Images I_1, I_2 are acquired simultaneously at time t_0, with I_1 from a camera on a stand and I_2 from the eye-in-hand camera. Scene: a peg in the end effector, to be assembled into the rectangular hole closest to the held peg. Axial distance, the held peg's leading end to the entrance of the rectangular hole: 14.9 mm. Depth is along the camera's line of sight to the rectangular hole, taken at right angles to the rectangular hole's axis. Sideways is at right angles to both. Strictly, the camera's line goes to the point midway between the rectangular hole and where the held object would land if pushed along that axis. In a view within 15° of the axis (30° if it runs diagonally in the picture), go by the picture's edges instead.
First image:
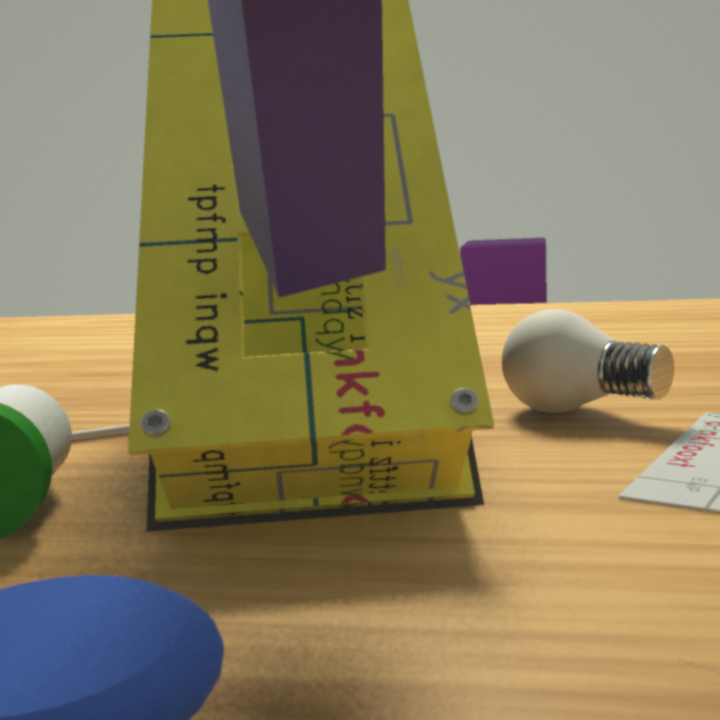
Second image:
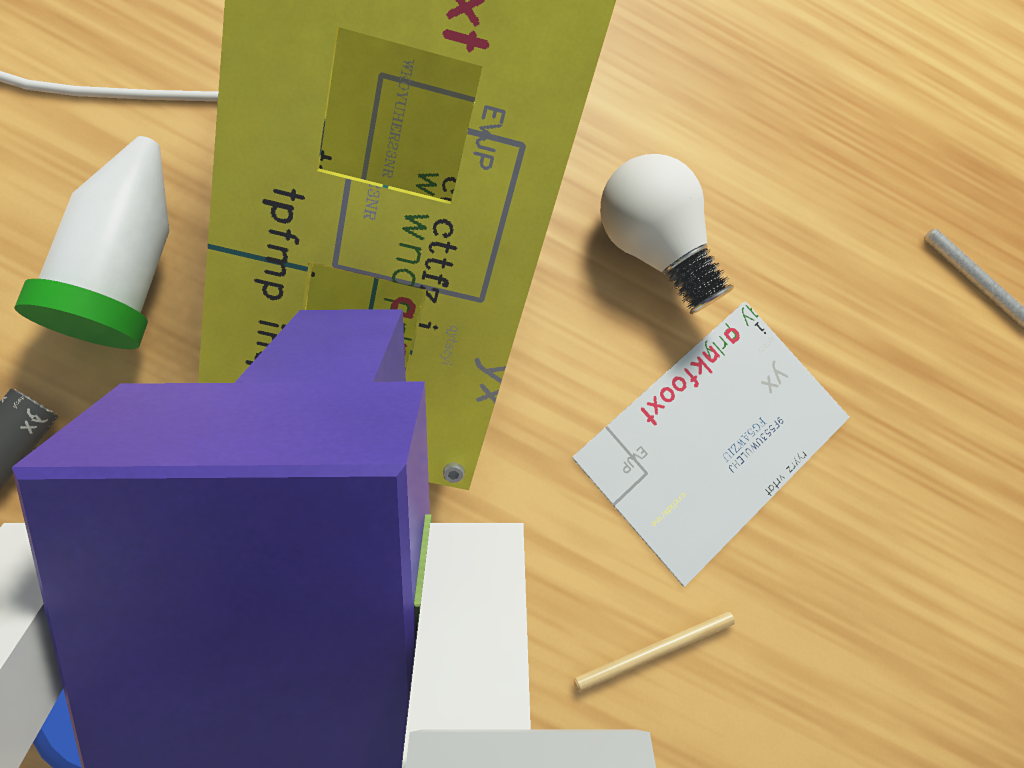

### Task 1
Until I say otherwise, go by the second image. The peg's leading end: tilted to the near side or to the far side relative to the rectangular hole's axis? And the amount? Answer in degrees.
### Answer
Far side, 11°
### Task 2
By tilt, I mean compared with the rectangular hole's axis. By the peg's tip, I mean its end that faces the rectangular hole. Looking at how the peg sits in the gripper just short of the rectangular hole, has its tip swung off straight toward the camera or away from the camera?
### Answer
Its tip has swung 11° away from the camera.
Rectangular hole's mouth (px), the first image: (301,288)
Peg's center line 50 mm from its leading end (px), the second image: (310,468)
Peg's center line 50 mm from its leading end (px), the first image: (290,17)
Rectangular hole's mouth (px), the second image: (356,340)
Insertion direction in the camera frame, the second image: [0.00, -0.51, 0.86]
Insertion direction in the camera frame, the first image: [-0.02, 0.55, 0.83]
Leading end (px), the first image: (310,244)
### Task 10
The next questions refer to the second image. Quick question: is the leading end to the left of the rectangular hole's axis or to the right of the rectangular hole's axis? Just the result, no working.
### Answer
Right
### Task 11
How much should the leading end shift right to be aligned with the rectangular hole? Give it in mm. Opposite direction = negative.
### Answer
-2.4
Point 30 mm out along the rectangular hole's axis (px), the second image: (334,406)
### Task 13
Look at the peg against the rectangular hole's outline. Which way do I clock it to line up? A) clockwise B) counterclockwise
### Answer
A
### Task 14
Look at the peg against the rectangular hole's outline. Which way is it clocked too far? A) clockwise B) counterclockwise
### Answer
B
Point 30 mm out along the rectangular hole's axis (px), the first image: (296,195)
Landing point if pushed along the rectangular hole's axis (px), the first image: (312,287)
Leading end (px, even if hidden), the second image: (356,373)
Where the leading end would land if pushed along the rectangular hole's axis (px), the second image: (366,342)
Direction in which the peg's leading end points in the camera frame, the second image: [-0.02, -0.34, 0.94]
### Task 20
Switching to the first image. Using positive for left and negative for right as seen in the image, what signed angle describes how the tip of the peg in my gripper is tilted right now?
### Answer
-2°
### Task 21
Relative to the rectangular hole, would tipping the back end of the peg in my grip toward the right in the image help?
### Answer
Yes
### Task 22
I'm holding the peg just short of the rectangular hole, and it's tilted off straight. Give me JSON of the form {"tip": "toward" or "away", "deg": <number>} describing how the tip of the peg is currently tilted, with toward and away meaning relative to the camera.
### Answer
{"tip": "toward", "deg": 11}
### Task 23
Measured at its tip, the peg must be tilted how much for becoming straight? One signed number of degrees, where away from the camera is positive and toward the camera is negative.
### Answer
+11°
